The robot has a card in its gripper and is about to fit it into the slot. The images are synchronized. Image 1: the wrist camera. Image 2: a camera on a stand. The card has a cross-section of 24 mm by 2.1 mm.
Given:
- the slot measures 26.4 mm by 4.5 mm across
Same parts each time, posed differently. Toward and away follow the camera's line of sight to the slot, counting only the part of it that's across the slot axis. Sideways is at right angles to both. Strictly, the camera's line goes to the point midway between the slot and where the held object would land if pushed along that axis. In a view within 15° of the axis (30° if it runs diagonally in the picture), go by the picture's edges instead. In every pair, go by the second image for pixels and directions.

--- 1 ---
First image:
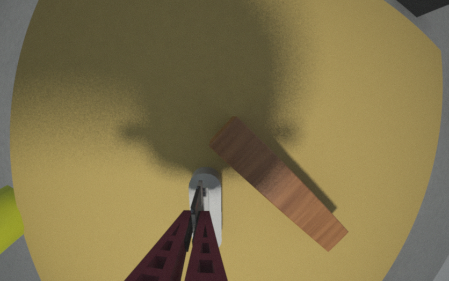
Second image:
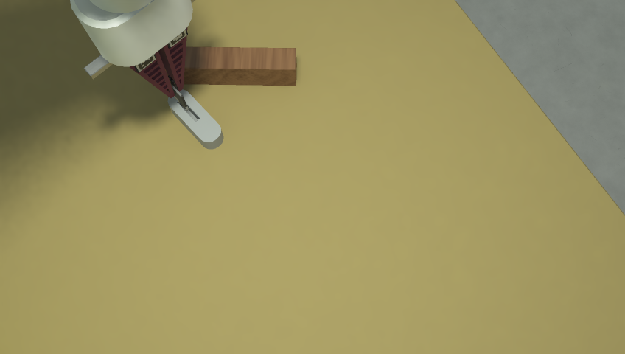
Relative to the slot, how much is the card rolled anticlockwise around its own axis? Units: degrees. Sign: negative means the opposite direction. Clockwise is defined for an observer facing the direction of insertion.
0

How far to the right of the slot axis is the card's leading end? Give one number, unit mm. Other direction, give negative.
-4.4

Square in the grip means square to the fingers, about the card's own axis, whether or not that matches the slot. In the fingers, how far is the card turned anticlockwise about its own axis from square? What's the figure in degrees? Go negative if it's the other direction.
0

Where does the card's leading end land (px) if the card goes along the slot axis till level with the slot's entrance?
[180, 104]

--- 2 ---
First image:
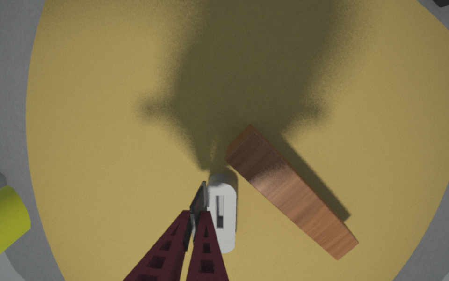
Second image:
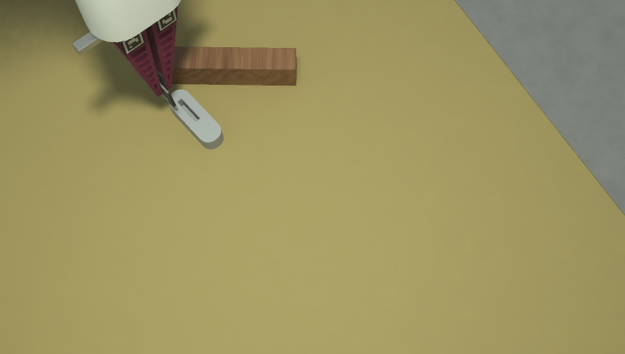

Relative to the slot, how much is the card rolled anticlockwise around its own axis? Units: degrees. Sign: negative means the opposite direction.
0

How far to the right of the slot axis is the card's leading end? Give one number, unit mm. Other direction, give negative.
-12.6

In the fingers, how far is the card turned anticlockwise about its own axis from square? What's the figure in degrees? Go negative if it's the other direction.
0

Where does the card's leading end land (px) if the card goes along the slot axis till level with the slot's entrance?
[170, 104]

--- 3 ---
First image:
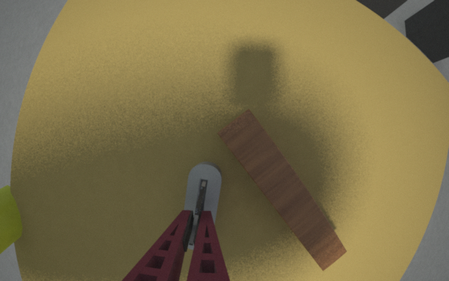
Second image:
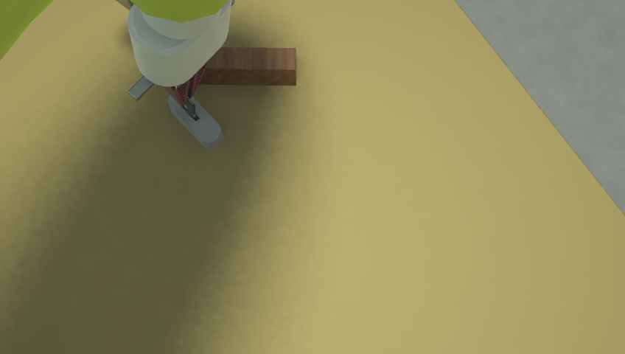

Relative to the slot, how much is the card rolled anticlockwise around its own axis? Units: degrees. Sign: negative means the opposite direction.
-4

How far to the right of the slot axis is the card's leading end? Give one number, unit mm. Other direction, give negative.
-0.8

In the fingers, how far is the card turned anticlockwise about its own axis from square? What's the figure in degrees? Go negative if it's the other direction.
-13

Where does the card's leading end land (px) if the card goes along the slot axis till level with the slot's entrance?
[186, 108]
